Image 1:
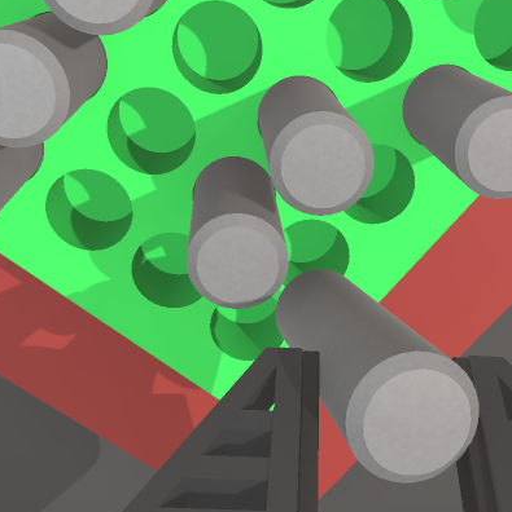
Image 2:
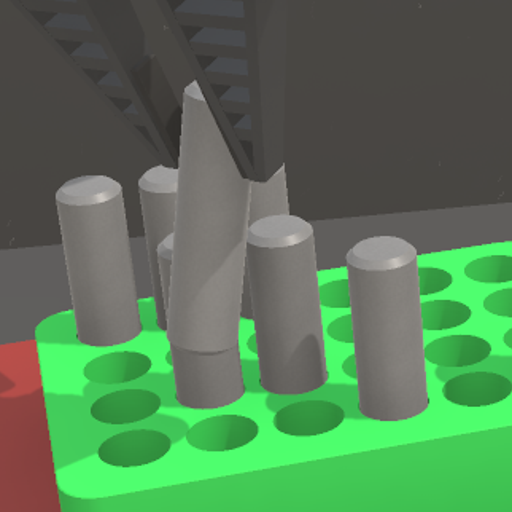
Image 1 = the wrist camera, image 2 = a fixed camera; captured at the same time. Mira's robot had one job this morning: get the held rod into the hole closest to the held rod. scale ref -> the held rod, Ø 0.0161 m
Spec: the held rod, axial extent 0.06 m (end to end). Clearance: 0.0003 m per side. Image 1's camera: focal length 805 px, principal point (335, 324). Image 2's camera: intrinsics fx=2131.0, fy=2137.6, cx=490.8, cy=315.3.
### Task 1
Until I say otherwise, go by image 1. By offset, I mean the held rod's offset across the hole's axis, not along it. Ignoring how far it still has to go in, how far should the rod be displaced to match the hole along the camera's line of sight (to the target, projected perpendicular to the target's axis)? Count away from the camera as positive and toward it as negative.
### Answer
-1.7 mm

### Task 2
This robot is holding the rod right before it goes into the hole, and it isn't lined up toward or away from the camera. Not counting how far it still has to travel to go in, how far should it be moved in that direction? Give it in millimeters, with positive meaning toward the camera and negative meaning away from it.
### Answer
+1.7 mm

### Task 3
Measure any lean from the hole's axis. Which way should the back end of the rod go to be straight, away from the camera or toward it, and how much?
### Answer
Away from the camera, 9 degrees.

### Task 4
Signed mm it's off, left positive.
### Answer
1.5 mm

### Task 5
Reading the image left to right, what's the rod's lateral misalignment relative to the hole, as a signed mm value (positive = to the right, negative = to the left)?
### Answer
-1.5 mm

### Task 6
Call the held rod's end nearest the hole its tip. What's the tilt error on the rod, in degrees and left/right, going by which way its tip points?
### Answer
7° left
